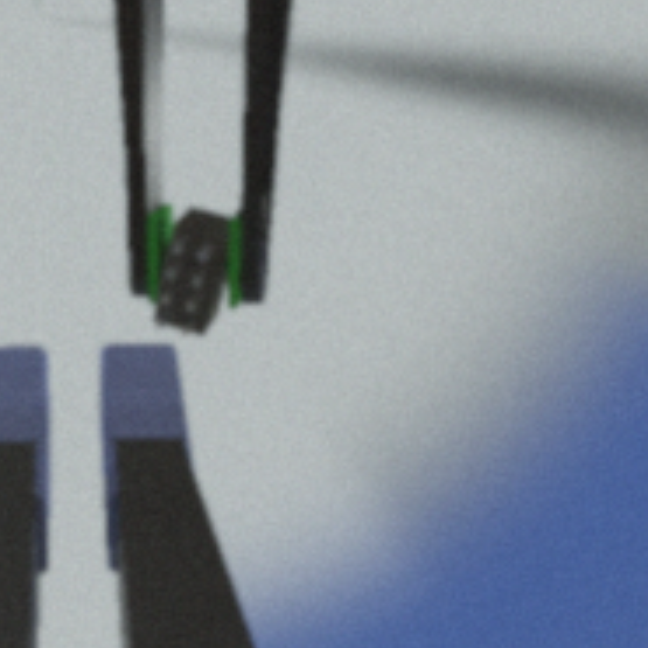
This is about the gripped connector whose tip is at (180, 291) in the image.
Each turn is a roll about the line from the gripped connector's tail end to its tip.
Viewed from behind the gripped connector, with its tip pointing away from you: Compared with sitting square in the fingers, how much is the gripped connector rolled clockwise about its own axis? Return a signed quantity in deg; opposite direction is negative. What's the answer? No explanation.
-13
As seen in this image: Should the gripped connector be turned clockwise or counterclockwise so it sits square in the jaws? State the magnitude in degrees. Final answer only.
13° counterclockwise
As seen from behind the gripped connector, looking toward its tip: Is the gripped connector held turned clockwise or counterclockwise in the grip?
counterclockwise
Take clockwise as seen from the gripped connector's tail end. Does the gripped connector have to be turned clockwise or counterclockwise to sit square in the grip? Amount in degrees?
13° clockwise
